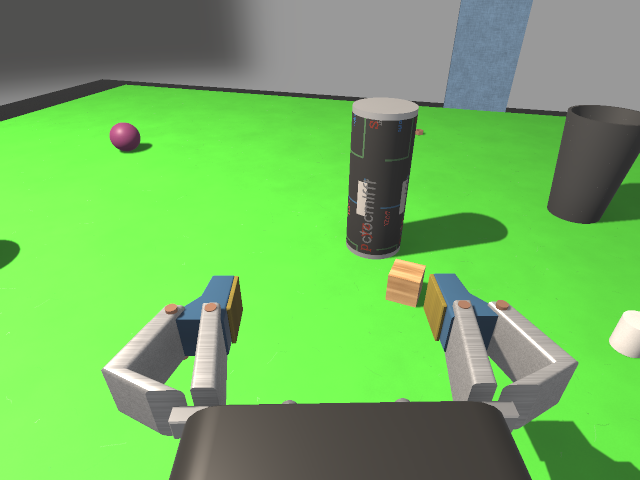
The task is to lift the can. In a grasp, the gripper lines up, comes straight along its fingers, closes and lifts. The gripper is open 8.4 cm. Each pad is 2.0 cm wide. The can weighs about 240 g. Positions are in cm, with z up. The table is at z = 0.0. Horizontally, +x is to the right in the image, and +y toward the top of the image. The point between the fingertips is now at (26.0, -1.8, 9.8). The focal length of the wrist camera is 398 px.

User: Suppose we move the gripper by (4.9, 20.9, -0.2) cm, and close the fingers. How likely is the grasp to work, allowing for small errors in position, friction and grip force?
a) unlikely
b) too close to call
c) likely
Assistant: c

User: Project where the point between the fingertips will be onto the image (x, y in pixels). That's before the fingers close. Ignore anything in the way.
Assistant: (381, 143)

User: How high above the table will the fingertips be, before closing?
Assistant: 9.5 cm
